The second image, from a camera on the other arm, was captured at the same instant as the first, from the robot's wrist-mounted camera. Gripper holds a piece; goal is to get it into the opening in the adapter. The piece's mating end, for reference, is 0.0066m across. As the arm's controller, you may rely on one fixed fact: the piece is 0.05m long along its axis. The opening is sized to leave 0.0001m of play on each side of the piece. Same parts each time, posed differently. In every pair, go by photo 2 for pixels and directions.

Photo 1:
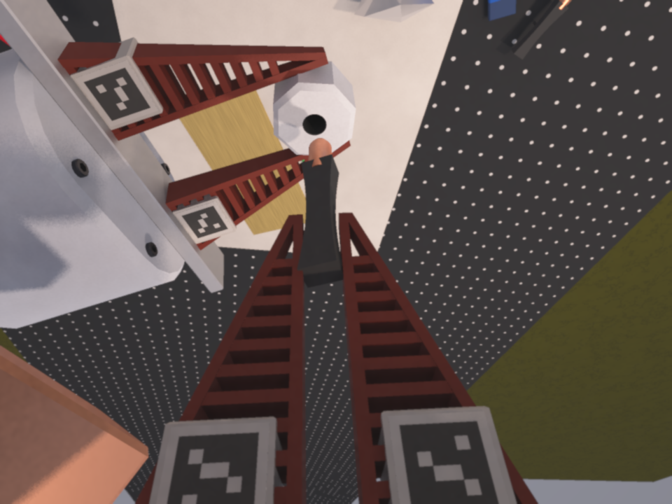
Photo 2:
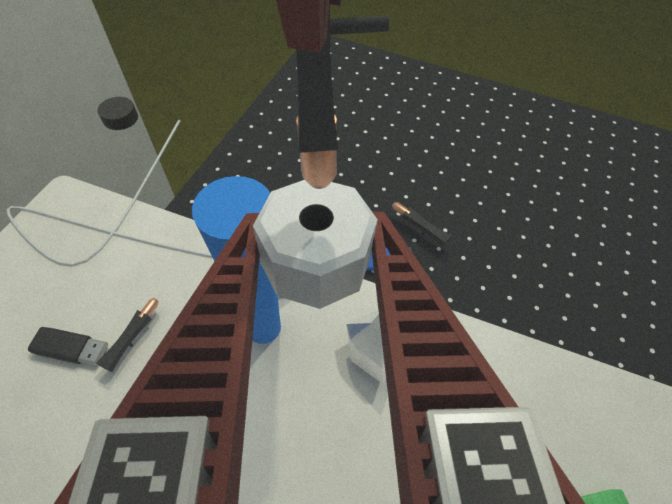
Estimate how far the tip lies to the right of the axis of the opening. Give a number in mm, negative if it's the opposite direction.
0.6

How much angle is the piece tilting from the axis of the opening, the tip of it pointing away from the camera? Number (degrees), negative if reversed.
1

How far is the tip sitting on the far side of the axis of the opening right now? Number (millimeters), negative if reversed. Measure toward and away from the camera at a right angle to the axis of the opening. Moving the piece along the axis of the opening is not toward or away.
1.3
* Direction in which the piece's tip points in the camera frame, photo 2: [0.01, 0.55, 0.84]

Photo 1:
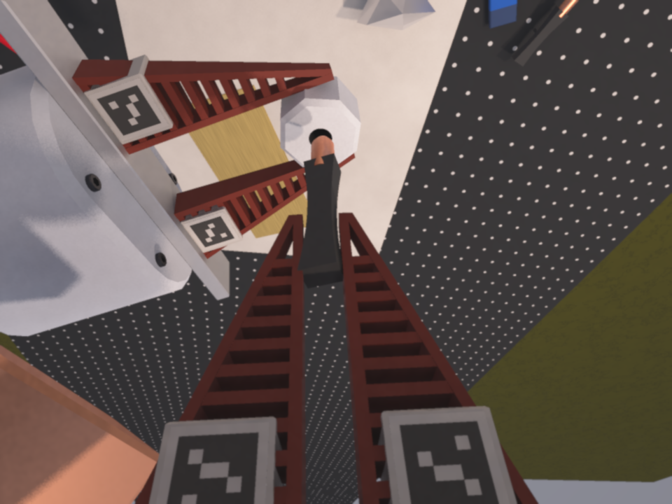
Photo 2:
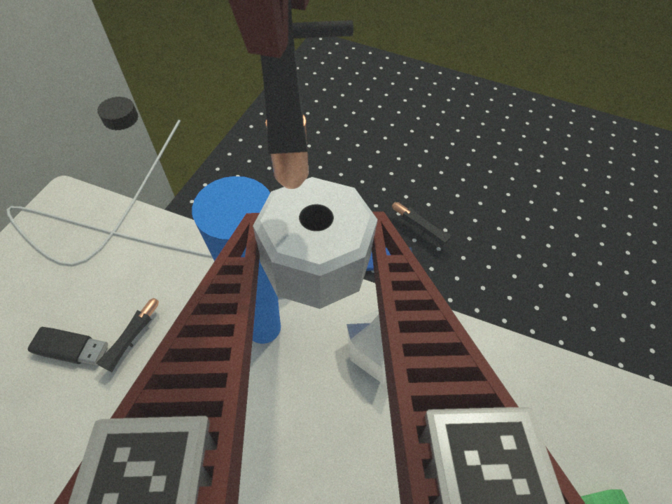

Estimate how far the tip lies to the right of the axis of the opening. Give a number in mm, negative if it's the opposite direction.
-4.7

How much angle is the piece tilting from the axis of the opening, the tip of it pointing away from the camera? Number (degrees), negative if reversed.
2

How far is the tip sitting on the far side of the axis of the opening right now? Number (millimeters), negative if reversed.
1.9
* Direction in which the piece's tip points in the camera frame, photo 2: [-0.01, 0.53, 0.85]

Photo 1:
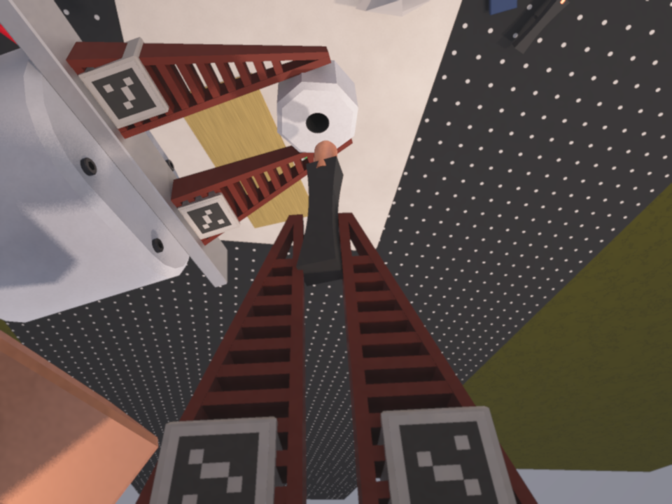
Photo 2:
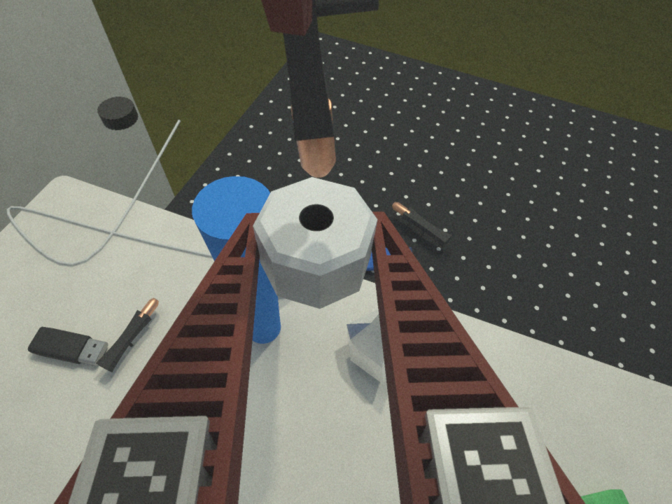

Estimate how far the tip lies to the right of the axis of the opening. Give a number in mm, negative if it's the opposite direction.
0.5

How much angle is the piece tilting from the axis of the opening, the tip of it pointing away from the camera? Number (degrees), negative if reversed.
2

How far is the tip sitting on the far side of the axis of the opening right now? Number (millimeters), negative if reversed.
2.1
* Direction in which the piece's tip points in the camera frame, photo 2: [0.06, 0.53, 0.85]

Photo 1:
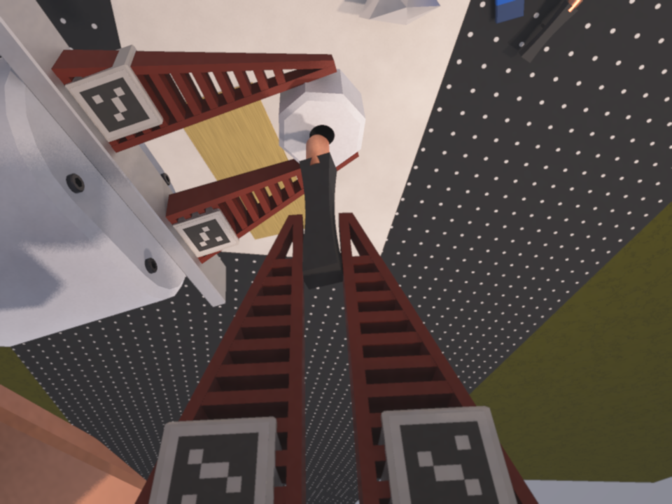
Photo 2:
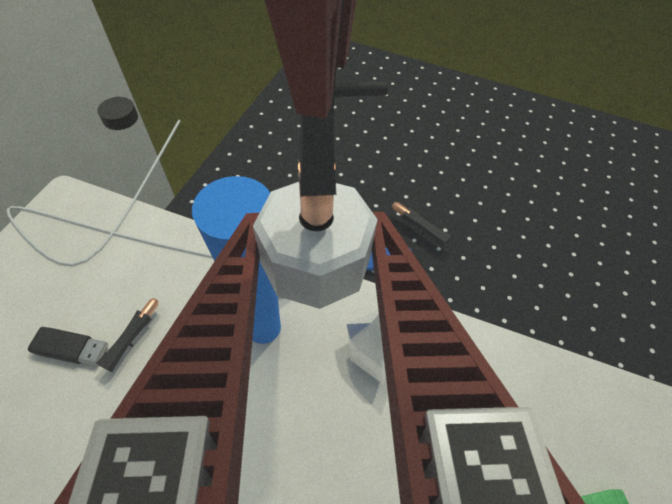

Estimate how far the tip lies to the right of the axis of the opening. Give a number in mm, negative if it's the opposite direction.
0.1

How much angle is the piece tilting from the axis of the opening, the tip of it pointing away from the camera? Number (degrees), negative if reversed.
0

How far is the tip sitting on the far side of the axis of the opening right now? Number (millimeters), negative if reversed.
-1.5
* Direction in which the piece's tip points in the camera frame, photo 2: [-0.03, 0.56, 0.83]

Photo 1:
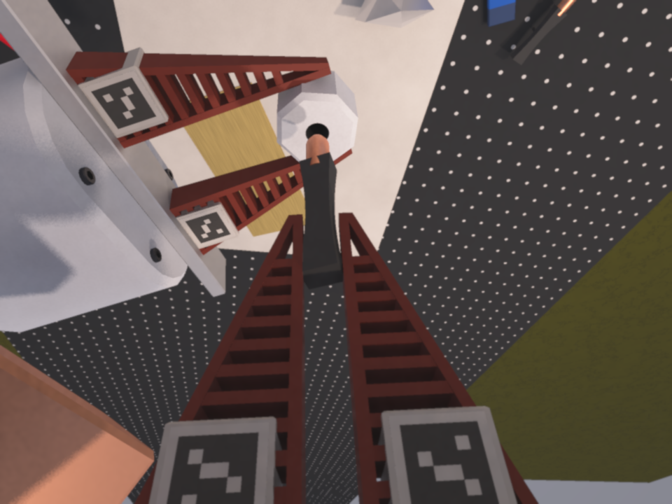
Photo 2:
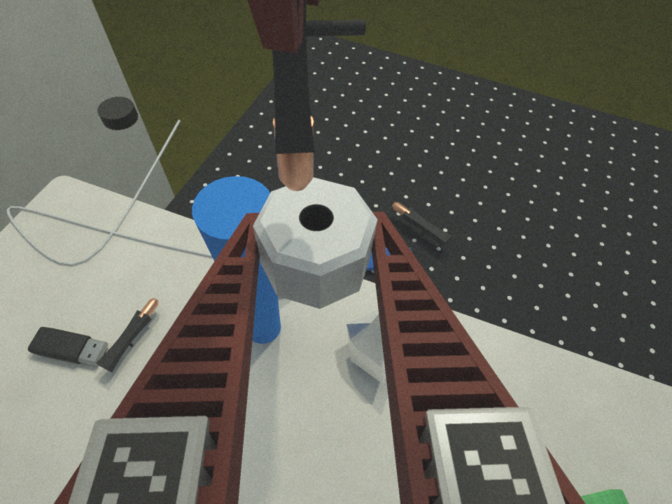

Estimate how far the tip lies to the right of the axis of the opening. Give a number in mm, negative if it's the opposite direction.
-3.8

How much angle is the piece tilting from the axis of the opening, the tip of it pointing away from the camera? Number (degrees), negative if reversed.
0

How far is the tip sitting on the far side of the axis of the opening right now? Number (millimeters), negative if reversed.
0.9
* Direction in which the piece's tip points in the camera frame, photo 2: [-0.03, 0.56, 0.83]

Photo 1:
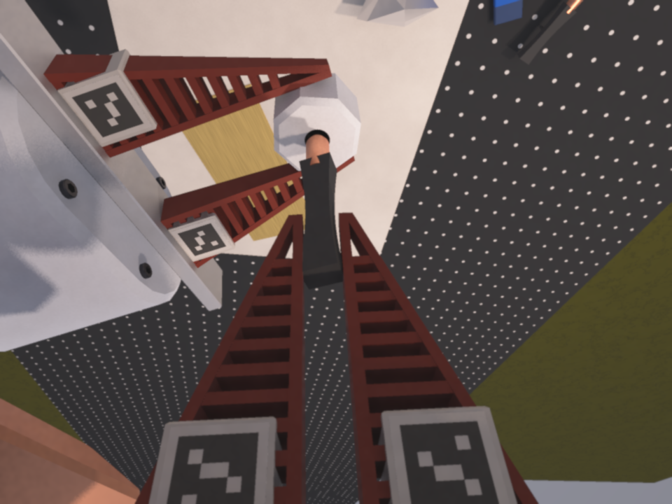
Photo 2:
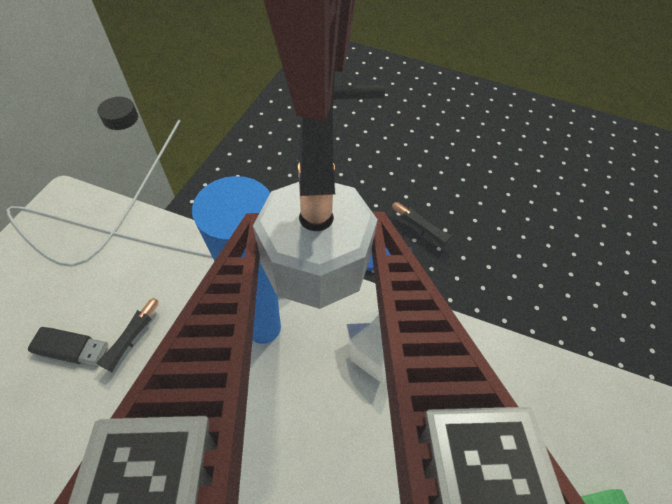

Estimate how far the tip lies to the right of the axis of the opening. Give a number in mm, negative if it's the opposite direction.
0.0

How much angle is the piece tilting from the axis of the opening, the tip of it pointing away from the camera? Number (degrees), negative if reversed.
0

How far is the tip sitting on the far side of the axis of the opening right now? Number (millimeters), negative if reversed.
0.0
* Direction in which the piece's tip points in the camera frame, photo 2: [-0.03, 0.56, 0.83]
